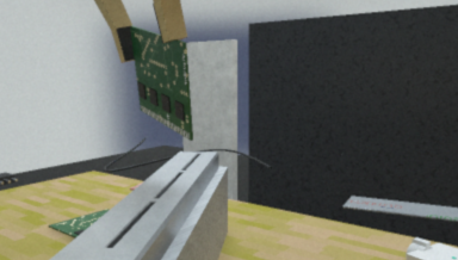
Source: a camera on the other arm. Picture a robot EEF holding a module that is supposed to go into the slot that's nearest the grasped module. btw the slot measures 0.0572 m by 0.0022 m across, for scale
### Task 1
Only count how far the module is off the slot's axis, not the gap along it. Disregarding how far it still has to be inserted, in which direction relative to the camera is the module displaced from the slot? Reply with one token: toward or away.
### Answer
away

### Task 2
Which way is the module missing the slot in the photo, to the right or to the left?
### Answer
It's missing it to the left.

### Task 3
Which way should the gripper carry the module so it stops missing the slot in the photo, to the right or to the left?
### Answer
It should carry it to the right.

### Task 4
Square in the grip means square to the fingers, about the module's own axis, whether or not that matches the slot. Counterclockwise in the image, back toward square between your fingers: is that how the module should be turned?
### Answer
Yes

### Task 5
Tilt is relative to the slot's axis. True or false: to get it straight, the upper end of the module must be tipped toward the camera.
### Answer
False

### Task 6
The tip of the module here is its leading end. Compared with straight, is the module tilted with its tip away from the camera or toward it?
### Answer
It's tilted with its tip away from the camera.

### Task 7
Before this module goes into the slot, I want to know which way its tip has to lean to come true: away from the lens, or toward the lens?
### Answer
Toward the lens

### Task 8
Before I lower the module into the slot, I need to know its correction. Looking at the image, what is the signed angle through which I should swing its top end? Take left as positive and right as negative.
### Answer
-4°

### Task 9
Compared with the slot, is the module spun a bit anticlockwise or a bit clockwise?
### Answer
anticlockwise

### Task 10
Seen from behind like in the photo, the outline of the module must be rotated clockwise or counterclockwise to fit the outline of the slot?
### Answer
clockwise
